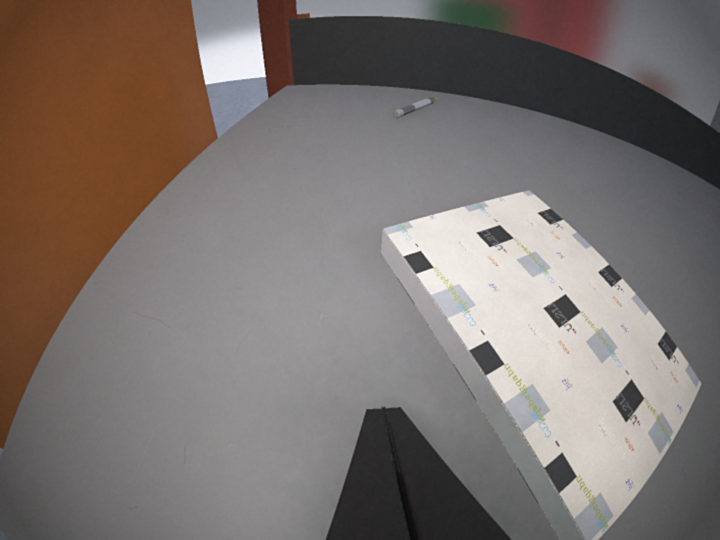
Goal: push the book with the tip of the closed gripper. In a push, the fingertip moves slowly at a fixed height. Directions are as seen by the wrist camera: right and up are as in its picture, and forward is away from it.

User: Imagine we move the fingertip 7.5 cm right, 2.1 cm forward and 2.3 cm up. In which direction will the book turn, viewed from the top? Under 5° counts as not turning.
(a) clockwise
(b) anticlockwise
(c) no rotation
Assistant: c

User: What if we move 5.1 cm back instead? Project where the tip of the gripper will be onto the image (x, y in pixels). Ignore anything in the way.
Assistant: [397, 511]

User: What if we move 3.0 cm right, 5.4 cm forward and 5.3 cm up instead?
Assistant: [432, 277]
